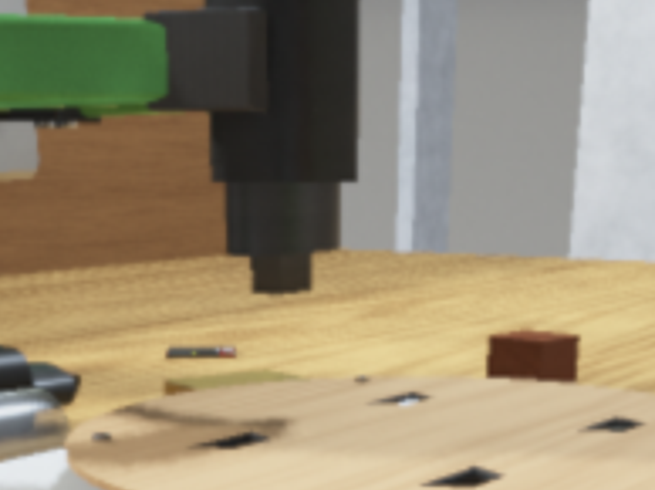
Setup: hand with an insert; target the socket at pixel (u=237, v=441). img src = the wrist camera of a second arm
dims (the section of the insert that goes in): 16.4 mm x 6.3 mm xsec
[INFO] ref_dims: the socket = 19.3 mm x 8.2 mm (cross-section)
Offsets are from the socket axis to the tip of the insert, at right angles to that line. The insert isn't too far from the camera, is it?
Yes, it is.
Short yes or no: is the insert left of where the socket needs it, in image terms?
No
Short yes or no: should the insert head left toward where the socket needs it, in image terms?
Yes
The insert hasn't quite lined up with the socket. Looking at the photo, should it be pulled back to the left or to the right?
It should be pulled back to the left.
